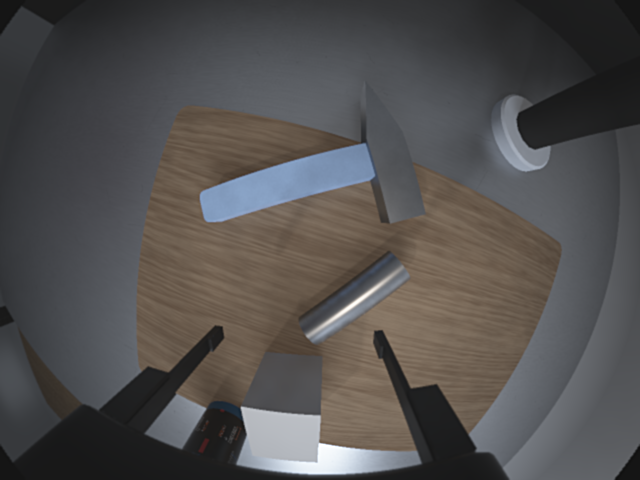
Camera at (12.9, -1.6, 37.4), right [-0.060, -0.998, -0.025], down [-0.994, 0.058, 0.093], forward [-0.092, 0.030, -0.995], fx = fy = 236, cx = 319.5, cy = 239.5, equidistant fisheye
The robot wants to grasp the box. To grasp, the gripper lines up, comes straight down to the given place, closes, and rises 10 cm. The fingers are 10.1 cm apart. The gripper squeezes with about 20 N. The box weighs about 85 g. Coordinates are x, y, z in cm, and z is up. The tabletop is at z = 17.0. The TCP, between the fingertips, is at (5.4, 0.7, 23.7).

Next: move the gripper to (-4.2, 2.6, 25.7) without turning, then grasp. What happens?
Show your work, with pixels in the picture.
Open fingertips: (223, 436) and (347, 447)
Their height above the table: 8.7 cm
Way in: clear.
Between the pads: nothing. They close 0.4 cm short of it.
Answer: The fingers miss it, and close on air.
